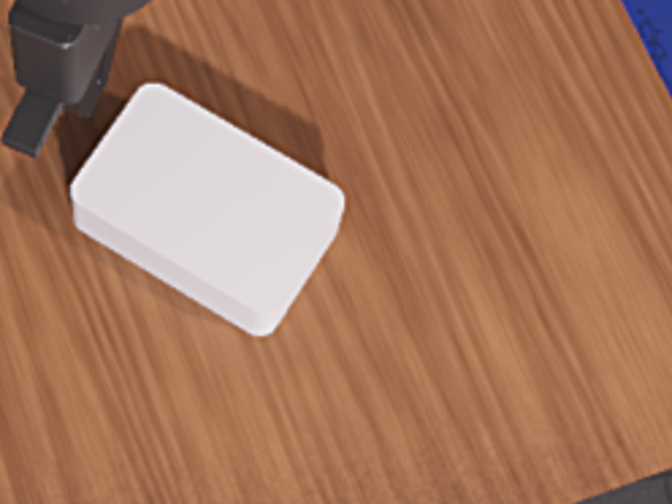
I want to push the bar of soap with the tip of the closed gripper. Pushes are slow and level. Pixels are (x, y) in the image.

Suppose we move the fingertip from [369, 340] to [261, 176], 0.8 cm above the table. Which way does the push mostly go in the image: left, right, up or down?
up

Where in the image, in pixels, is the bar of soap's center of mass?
[206, 208]

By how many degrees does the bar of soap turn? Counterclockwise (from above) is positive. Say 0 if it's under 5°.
23
